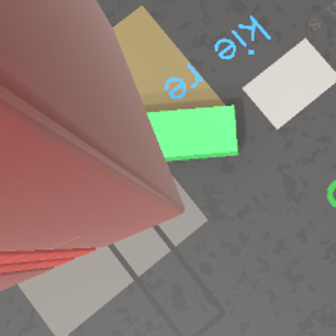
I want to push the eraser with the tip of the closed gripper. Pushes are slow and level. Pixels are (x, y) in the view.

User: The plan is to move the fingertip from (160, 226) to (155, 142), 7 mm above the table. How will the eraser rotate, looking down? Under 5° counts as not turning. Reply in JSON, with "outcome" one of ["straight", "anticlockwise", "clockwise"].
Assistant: {"outcome": "clockwise"}
